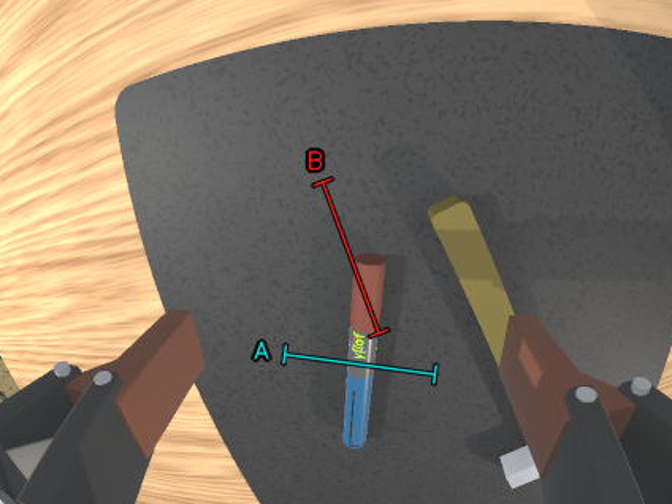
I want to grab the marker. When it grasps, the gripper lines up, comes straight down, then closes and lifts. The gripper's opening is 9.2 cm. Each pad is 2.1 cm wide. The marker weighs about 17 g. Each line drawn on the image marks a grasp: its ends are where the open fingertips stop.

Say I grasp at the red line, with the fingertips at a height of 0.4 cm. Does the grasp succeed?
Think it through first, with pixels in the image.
Open fingertips: (322, 182) and (378, 333)
Way in: a finger hits the marker at (362, 352).
Answer: No
